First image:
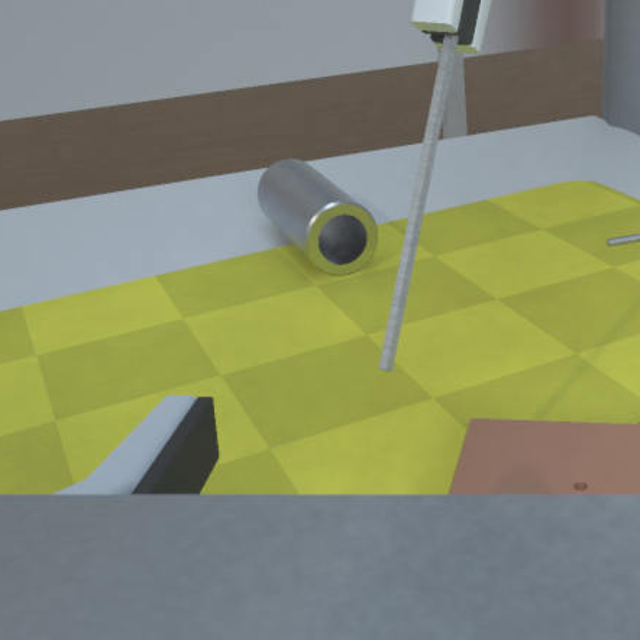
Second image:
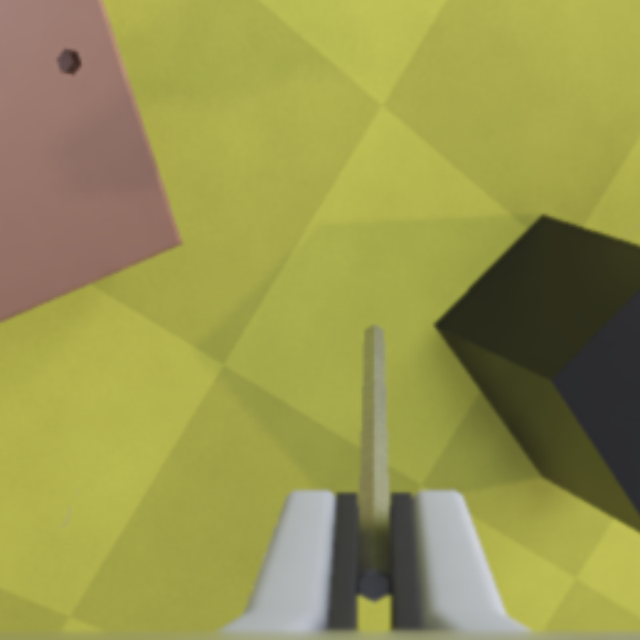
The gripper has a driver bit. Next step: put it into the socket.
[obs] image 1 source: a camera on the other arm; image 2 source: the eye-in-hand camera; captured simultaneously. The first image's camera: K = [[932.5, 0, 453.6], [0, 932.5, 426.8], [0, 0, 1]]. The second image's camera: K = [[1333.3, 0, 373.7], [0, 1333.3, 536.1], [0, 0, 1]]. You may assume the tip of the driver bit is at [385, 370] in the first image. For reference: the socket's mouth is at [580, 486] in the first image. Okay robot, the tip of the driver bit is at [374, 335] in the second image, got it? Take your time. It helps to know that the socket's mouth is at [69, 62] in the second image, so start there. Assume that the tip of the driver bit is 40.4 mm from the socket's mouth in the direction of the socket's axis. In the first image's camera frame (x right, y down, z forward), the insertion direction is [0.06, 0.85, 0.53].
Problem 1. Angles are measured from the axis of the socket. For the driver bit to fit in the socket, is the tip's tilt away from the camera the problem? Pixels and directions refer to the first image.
No
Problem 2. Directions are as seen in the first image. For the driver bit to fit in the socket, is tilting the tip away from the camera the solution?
Yes
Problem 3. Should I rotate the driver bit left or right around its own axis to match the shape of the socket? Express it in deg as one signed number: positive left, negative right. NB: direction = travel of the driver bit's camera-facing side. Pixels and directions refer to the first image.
-16
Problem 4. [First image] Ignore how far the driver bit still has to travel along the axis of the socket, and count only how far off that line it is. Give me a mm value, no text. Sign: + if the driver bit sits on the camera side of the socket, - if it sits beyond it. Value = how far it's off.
10.9
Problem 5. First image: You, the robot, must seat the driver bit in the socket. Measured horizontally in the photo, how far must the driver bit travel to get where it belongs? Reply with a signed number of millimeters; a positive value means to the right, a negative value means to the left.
+42.9 mm
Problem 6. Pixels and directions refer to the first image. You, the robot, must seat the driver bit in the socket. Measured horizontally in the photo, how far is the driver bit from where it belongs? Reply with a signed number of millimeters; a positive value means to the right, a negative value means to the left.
-42.9 mm
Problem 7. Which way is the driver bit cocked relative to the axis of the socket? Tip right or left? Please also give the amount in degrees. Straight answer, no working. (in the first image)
15° left
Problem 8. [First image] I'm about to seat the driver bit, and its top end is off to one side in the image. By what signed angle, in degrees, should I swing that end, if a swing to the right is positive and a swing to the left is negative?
-15°
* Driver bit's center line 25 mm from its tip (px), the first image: [408, 253]
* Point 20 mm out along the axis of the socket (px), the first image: [581, 416]
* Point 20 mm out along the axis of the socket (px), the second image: [117, 77]
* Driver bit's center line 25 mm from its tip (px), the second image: [374, 386]
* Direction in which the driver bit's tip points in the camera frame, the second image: [0.00, -0.40, 0.92]
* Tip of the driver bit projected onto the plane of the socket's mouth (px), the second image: [251, 271]
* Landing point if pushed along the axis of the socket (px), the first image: [402, 521]
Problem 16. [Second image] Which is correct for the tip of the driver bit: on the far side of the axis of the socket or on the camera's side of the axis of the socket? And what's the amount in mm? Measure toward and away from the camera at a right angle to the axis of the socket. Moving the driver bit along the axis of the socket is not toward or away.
40.4 mm to the far side
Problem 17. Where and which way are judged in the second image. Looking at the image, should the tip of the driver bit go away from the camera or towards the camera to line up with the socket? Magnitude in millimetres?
40.4 mm towards
